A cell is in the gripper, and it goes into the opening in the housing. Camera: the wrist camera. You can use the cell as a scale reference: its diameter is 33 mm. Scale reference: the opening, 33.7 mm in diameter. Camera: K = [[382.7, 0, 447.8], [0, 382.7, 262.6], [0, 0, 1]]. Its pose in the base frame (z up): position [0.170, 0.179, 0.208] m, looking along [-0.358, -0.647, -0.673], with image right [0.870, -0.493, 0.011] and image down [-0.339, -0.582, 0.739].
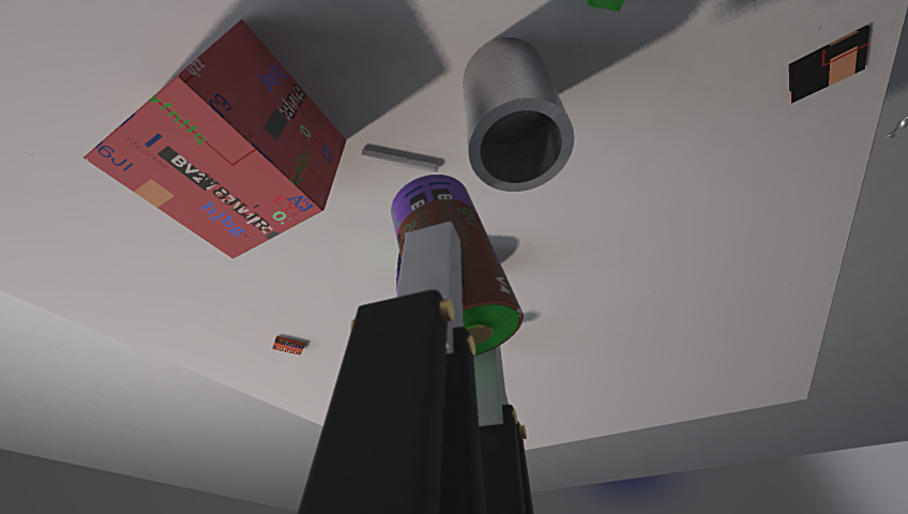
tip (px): [430, 207]
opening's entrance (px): [520, 149]
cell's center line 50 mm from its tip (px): [464, 304]
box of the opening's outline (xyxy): [480, 110, 561, 183]
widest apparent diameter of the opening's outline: 84 px
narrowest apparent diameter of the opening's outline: 69 px
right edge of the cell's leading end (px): [468, 196]
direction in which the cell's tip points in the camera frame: [-0.25, -0.74, 0.63]
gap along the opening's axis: 18.2 mm
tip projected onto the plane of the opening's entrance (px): [431, 180]
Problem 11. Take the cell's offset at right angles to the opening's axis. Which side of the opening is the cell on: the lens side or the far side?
the far side
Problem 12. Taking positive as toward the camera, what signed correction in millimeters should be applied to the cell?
+10.1 mm
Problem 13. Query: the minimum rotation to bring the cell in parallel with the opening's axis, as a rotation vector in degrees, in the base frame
[-9, -11, 0]
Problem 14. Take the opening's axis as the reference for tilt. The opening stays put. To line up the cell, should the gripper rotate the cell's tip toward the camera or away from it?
Rotate the tip 3.9° away from the camera.
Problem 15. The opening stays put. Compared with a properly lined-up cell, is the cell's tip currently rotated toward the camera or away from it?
The tip is rotated 3.9° toward the camera.
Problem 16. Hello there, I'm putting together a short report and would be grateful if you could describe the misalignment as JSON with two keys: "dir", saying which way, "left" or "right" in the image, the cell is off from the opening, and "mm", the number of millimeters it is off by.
{"dir": "left", "mm": 39.3}
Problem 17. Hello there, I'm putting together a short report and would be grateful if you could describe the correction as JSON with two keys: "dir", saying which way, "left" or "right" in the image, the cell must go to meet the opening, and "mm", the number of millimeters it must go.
{"dir": "right", "mm": 39.3}
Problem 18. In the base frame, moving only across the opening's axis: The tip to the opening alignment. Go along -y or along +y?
-y
